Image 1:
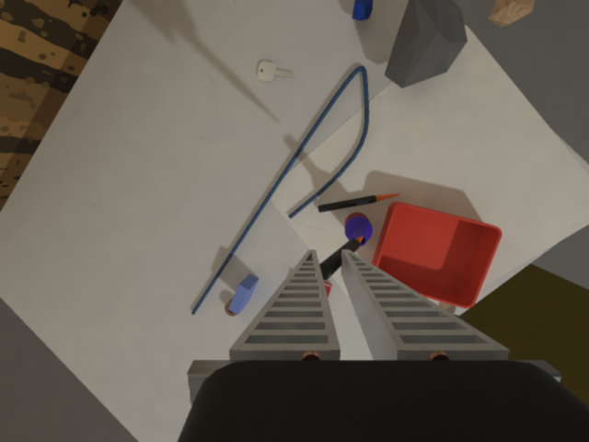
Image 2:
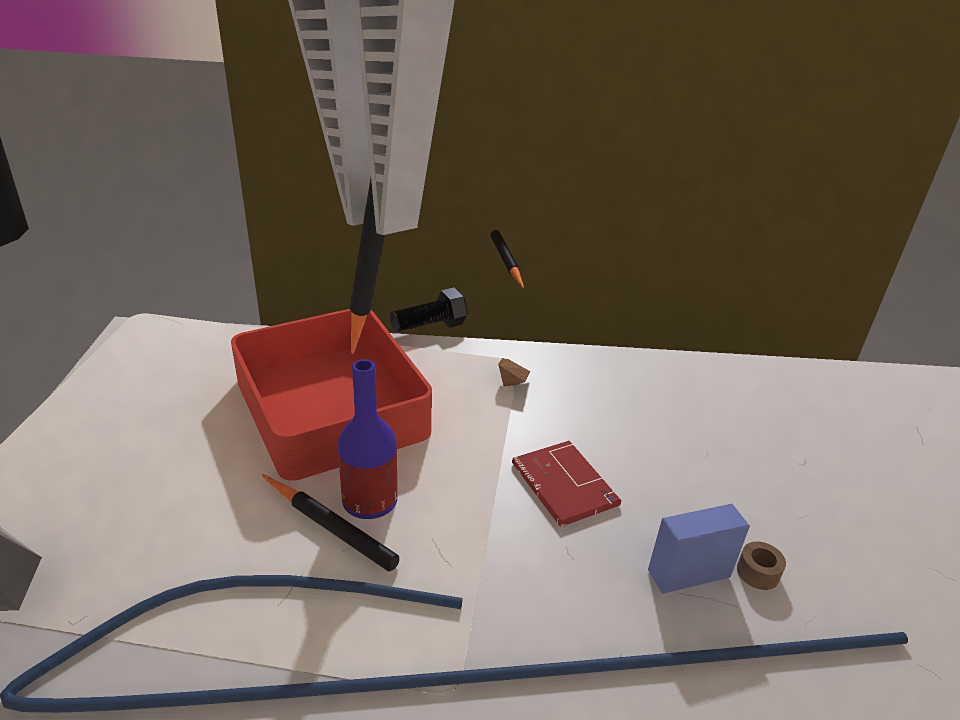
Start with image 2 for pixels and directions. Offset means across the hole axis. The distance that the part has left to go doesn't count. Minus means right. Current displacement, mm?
5 mm

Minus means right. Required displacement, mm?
-5 mm

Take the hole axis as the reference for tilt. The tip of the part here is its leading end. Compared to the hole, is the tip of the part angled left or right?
Left.

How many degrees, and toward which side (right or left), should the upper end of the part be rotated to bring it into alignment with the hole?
9° to the left

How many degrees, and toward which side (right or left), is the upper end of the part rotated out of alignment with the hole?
9° to the right

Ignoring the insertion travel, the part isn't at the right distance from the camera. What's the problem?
It's too close to the camera.

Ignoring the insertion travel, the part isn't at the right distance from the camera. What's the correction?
Move it farther from the camera.

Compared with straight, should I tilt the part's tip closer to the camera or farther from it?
Closer to the camera.

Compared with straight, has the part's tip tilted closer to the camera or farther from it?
Farther from the camera.

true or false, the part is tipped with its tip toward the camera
false
